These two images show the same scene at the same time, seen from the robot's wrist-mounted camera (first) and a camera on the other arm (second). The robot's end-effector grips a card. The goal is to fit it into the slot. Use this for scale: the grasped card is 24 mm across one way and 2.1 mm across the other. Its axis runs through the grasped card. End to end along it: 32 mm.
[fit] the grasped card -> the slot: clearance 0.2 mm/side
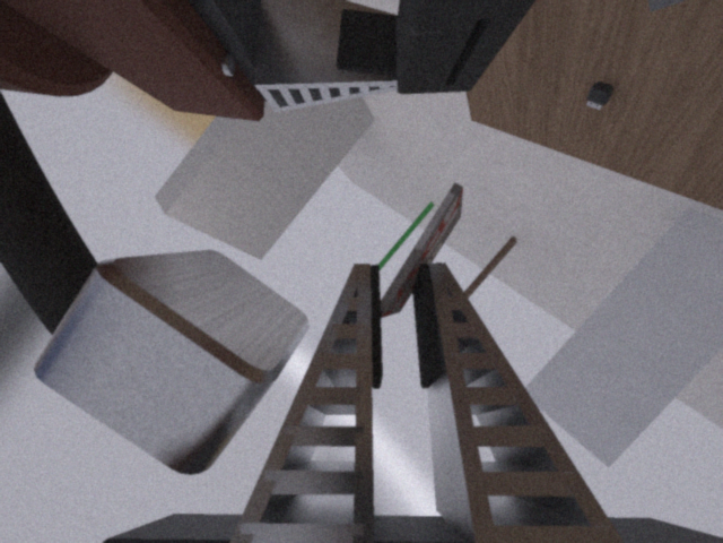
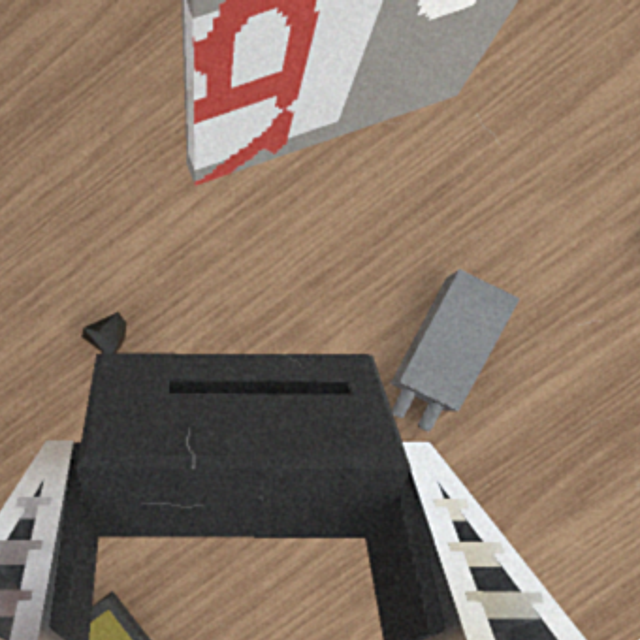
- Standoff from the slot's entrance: 31 mm
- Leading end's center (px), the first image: [458, 201]
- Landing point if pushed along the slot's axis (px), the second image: [272, 389]
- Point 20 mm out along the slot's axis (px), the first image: [463, 152]
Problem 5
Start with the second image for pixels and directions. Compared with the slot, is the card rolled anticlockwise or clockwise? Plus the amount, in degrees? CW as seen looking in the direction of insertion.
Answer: Anticlockwise, 19 degrees
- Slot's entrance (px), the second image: [259, 386]
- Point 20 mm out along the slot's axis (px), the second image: [281, 246]
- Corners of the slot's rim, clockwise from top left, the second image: [169, 379], [347, 380], [350, 392], [168, 392]
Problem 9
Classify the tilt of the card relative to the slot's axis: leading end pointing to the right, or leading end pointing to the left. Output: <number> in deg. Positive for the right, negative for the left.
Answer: -5
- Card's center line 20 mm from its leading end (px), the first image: [413, 272]
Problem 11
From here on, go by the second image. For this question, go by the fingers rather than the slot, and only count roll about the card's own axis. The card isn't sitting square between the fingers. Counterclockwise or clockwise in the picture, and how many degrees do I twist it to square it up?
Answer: Clockwise, 18°
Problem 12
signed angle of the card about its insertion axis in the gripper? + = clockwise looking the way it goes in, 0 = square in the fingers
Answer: -18°
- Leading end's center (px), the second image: [321, 131]
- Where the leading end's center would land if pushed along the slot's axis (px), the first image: [459, 63]
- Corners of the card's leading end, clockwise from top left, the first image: [454, 182], [463, 186], [461, 216], [454, 212]
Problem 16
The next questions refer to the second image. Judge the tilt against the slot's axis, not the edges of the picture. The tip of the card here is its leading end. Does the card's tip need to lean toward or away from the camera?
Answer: It needs to lean toward the camera.
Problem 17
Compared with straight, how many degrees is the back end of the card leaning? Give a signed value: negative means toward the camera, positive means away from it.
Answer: -33°
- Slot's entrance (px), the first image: [464, 58]
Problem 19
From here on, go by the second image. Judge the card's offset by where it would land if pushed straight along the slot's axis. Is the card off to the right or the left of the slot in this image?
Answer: The right
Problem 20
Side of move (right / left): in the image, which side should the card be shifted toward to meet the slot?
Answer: Left
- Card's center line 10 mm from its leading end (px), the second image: [357, 23]
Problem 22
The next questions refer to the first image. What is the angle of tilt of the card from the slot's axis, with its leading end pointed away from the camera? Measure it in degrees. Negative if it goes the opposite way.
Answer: 12
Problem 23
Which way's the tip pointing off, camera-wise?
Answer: Away from the camera.
